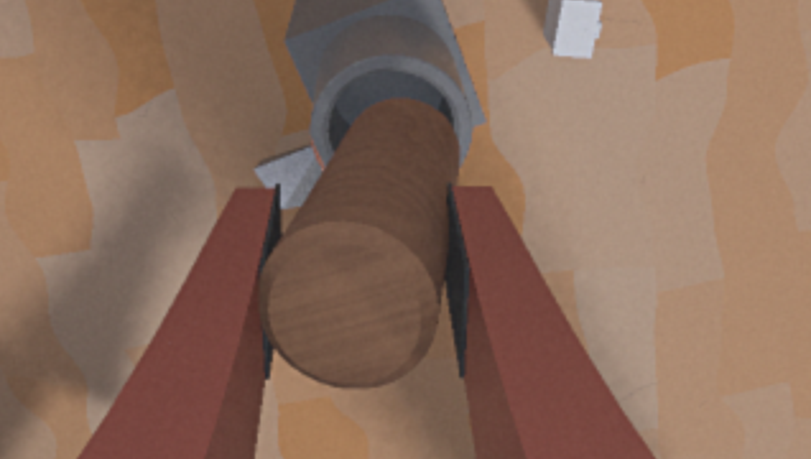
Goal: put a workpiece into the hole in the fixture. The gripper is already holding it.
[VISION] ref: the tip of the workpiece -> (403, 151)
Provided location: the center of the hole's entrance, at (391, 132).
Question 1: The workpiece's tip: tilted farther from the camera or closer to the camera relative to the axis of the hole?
Farther
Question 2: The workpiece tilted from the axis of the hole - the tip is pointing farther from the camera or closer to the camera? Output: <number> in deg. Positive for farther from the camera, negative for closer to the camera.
9
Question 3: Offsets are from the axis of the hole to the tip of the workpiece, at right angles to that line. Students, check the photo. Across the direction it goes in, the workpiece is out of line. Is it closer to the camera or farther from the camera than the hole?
Closer
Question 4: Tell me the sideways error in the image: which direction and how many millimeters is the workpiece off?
Right, 2.1 mm
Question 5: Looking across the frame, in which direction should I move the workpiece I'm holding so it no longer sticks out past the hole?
To the left.
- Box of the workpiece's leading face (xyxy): [356, 105, 450, 196]
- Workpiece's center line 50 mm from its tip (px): (364, 258)
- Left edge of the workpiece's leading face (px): (356, 153)
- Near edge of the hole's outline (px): (385, 73)
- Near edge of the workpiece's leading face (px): (399, 105)
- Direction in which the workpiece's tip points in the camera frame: [0.16, -0.23, 0.96]
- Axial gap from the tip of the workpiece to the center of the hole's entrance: 16.0 mm
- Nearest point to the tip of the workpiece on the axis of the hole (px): (394, 165)
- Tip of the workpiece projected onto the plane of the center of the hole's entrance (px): (399, 119)
